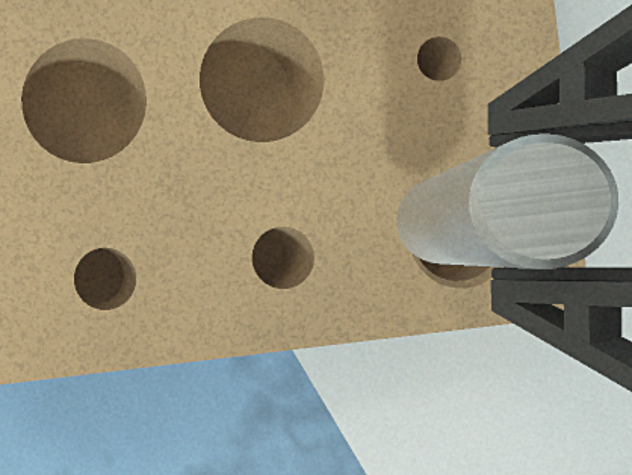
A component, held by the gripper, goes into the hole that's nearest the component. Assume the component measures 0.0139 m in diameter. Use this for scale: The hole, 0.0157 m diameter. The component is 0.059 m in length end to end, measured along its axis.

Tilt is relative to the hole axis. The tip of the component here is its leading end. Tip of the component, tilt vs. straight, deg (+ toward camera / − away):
-15°
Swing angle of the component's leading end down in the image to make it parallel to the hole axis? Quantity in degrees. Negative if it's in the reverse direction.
-1
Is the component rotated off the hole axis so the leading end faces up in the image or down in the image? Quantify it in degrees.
down, 1°
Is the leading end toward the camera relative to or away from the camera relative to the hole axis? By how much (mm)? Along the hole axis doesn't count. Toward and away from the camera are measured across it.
toward, 9 mm
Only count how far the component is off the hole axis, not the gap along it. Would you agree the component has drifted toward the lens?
Yes
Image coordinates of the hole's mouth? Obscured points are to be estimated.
(460, 236)
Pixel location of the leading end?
(441, 220)
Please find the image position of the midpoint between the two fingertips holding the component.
(501, 207)
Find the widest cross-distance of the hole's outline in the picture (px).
89 px
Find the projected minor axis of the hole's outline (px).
88 px
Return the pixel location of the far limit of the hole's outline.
(505, 234)
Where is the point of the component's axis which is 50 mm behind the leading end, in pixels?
(523, 205)
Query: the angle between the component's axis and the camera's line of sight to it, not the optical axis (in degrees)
10°
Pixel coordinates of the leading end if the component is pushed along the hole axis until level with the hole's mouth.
(408, 222)
